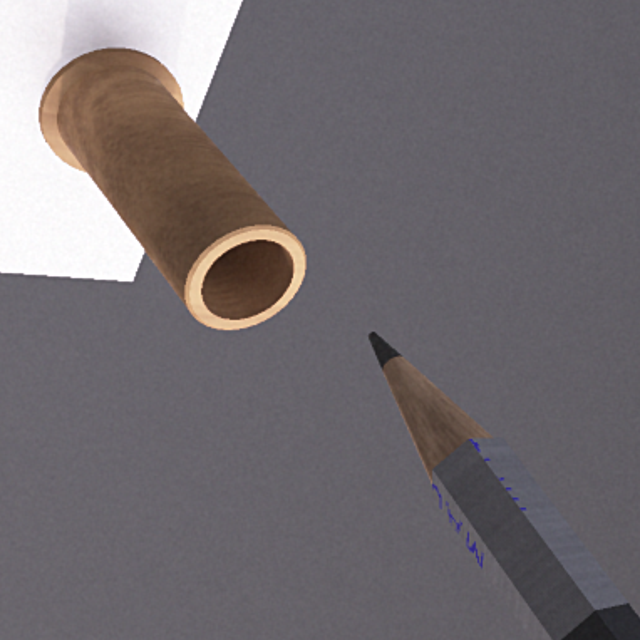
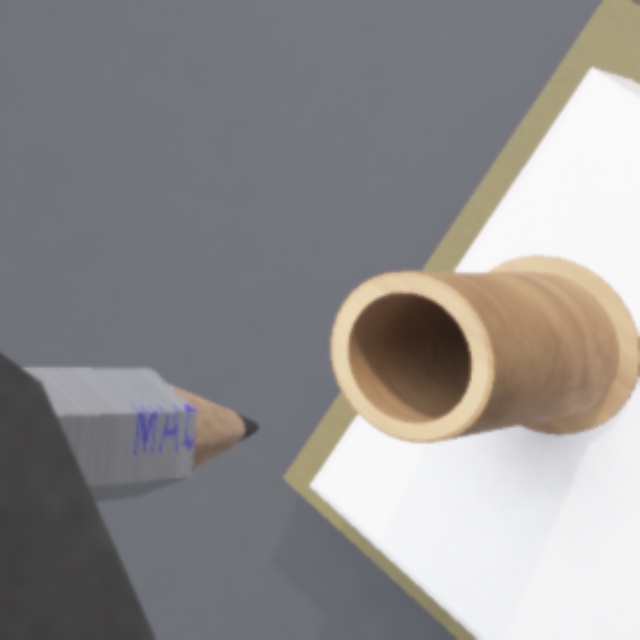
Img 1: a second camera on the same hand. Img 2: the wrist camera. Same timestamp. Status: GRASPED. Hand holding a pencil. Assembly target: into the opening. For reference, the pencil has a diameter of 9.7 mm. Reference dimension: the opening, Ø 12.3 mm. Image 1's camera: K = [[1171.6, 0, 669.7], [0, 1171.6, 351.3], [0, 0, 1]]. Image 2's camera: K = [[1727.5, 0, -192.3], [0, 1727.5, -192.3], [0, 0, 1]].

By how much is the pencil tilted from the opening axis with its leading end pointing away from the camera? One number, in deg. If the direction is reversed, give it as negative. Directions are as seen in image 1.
-2
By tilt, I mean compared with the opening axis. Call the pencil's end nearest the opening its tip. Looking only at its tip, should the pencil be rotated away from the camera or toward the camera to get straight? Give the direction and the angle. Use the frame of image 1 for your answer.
Away from the camera, 2°
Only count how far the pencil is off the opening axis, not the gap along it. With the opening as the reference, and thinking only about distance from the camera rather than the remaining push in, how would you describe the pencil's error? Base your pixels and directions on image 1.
Closer to the camera than the target
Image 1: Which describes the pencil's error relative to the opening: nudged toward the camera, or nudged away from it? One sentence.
It's nudged toward the camera.
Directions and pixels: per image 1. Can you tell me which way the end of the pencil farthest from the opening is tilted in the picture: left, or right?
Left
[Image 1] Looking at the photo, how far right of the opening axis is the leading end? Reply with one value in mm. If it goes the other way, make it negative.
7.0
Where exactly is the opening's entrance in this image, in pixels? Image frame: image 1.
(248, 280)
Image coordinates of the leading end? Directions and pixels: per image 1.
(371, 335)
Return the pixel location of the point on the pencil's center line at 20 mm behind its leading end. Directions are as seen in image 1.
(458, 454)
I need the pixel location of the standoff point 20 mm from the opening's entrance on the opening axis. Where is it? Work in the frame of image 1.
(325, 375)
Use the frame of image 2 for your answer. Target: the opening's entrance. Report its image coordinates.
(408, 357)
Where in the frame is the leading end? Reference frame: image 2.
(253, 426)
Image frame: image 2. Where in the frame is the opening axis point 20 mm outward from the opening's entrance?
(324, 365)
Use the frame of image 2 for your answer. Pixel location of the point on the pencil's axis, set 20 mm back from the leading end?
(155, 431)
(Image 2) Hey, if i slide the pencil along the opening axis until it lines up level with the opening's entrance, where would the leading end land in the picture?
(354, 411)
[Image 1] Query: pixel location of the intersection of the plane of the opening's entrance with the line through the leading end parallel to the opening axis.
(280, 229)
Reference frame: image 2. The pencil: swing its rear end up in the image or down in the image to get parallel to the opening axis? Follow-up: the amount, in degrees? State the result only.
2 degrees down
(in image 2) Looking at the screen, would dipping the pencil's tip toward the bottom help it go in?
No
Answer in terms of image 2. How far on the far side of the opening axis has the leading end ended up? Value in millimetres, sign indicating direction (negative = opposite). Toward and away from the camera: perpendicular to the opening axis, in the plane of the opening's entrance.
6.6
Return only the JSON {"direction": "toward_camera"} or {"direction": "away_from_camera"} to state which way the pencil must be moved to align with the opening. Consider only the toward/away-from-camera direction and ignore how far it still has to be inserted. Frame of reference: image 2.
{"direction": "toward_camera"}
